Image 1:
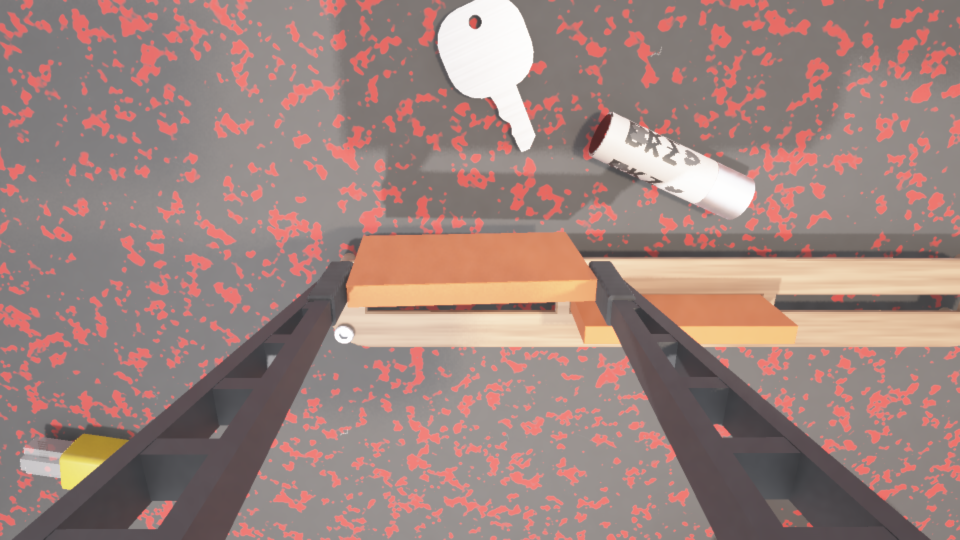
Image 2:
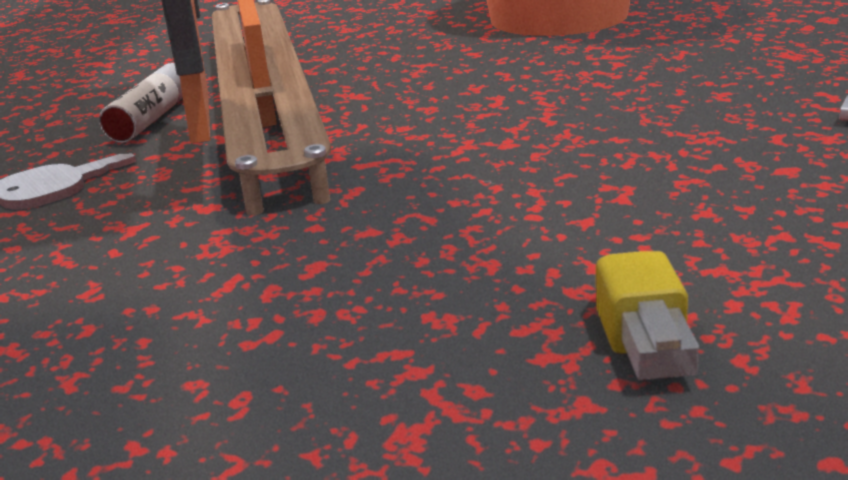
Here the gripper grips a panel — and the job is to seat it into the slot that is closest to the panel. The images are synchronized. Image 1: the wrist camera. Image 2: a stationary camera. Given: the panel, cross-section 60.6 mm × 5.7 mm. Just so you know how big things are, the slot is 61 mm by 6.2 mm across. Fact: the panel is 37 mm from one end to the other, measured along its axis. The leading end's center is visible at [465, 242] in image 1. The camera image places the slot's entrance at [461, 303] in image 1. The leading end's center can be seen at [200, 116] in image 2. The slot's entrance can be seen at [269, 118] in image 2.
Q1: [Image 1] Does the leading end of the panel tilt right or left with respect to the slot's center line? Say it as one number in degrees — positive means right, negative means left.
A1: -4
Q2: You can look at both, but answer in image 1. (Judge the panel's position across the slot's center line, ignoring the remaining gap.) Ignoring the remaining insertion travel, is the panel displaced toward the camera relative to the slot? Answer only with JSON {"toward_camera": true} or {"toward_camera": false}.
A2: {"toward_camera": true}
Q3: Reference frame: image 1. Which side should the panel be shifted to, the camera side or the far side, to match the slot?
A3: The far side, 22 mm.
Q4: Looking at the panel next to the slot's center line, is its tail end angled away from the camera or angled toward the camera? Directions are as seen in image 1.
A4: away
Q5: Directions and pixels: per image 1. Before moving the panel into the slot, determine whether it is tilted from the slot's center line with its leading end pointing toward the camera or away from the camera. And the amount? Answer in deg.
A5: 2° toward
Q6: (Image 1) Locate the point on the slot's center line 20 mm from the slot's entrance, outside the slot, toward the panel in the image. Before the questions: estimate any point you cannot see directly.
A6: [460, 331]
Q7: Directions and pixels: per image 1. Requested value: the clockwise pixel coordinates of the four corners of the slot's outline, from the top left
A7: [365, 294], [556, 294], [555, 312], [366, 312]
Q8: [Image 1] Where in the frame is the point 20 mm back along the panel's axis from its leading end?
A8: [469, 267]
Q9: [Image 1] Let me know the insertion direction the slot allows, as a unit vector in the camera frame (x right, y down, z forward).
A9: [-0.01, -0.34, 0.94]
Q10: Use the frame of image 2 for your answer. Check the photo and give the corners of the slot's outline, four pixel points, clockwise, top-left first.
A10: [254, 92], [272, 89], [288, 149], [267, 152]
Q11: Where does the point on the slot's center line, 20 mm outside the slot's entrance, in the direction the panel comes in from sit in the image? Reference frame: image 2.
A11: [260, 58]
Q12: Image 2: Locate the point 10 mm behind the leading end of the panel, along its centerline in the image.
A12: [195, 85]
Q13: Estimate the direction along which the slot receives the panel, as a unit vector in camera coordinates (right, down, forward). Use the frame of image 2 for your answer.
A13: [0.09, 0.89, 0.45]
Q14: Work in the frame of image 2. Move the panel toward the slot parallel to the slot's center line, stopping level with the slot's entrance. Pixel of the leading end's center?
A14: [202, 127]
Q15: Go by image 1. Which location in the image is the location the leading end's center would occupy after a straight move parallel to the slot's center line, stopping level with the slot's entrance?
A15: [465, 239]
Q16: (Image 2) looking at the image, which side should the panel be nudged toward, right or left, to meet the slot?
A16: right
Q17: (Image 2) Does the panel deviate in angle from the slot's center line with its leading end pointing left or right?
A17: left
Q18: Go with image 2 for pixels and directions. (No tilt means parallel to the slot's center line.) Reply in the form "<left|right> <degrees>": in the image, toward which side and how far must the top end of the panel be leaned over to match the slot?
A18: left 2
